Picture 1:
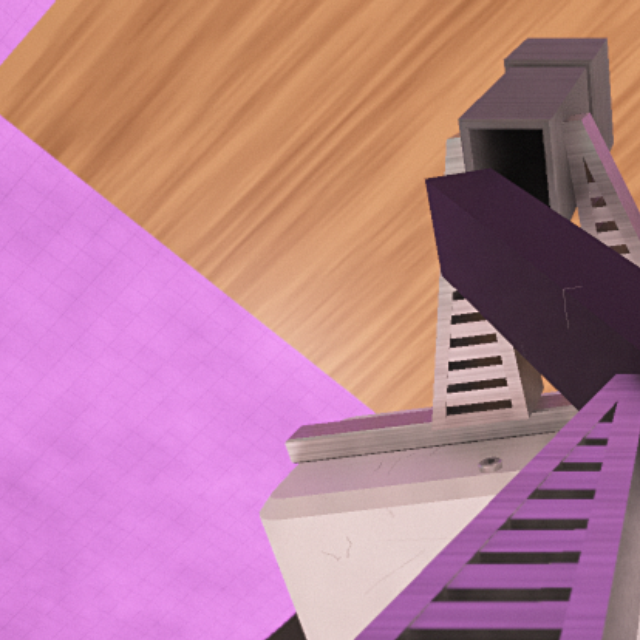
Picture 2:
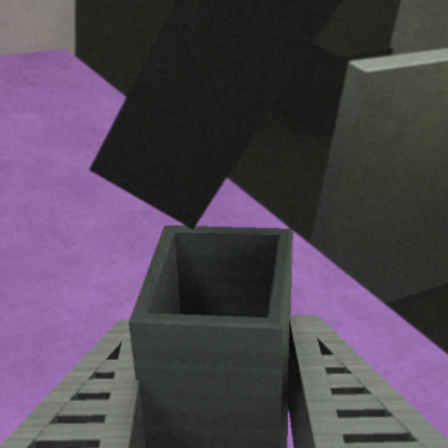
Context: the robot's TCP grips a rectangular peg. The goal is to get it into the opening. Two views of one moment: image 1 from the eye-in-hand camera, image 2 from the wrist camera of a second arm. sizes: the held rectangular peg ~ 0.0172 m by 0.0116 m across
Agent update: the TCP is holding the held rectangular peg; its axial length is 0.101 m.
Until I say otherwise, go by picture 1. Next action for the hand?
Swing the rectangular peg's tail end 32.2 degrees left, pivoting on its tip. Move the rectangular peg 6 mm right and 3 mm up in the image. Then push it straight in.
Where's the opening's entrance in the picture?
(511, 181)
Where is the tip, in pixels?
(465, 222)
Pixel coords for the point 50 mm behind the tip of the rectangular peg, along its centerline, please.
(584, 320)
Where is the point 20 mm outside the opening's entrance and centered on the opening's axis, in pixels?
(488, 216)
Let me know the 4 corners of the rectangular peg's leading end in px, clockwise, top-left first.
(424, 178), (490, 167), (503, 262), (441, 275)
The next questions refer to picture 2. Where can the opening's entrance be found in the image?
(217, 269)
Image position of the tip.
(156, 164)
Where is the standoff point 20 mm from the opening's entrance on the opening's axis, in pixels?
(210, 102)
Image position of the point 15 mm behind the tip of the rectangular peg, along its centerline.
(228, 39)
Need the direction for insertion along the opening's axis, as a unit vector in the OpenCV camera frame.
[0.03, 0.78, 0.62]
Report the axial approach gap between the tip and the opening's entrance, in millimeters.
14 mm
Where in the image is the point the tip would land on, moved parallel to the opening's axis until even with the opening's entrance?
(166, 280)
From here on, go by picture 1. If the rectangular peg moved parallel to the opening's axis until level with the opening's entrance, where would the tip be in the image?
(483, 197)
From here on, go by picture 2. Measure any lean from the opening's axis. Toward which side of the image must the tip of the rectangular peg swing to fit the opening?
Right
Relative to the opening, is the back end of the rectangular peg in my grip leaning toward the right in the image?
Yes
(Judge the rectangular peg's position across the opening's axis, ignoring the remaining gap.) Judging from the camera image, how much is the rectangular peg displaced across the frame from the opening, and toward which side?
6 mm toward the left
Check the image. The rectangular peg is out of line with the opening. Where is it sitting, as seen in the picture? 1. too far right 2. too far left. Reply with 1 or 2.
2
